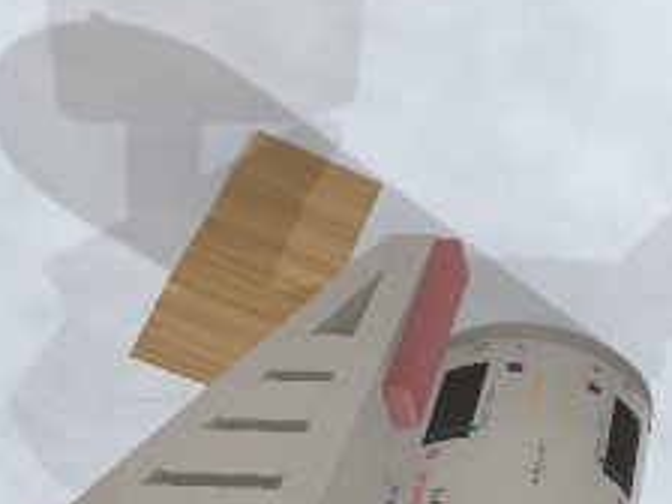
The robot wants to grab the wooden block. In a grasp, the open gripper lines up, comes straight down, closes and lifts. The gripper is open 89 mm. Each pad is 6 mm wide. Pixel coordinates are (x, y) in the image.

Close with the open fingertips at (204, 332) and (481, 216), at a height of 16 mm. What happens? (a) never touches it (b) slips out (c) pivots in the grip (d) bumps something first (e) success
b
